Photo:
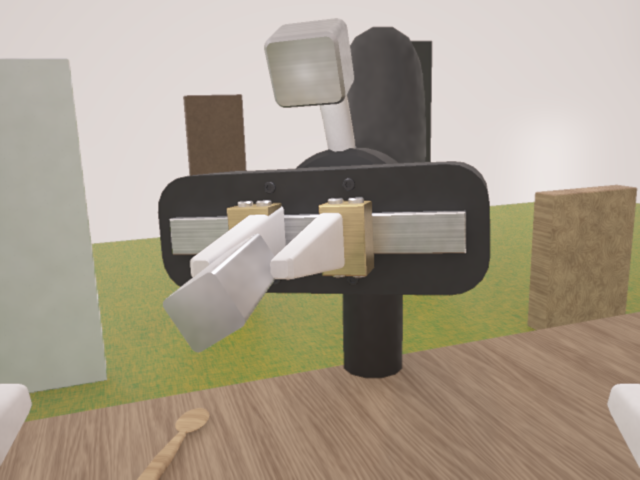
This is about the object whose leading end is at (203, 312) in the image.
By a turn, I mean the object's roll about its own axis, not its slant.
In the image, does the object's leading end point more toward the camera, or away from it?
toward

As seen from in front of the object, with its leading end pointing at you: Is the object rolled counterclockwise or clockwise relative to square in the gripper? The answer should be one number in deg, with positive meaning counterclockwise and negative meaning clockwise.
29

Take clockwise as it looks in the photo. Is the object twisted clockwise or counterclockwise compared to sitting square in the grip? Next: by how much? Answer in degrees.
29° counterclockwise

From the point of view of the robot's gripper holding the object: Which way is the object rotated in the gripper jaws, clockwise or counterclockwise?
clockwise
